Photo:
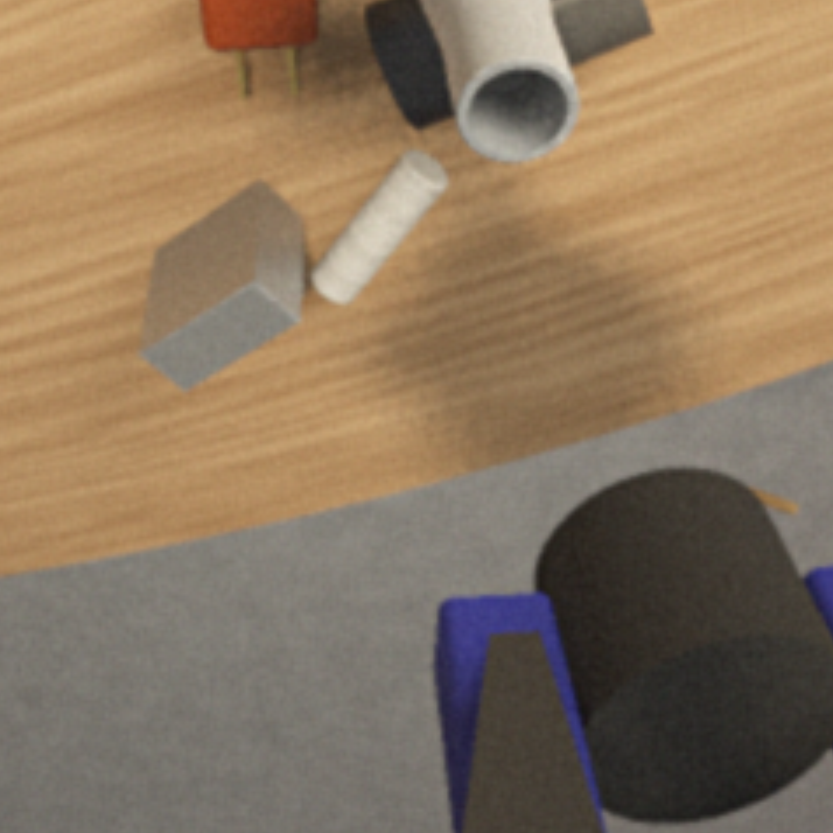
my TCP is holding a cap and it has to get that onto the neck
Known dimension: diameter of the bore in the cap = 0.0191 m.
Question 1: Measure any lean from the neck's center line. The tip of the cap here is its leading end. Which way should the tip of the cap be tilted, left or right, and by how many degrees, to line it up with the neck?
Right, 4 degrees
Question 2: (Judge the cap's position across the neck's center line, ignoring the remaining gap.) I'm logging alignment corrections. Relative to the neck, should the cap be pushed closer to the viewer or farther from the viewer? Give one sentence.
It should be pushed closer to the viewer.
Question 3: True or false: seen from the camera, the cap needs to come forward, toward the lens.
True
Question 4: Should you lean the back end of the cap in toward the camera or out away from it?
away
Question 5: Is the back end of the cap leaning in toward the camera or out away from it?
toward
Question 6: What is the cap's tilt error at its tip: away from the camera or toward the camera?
The tip is off by 12° away from the camera.
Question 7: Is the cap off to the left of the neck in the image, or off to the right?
It's off to the right.
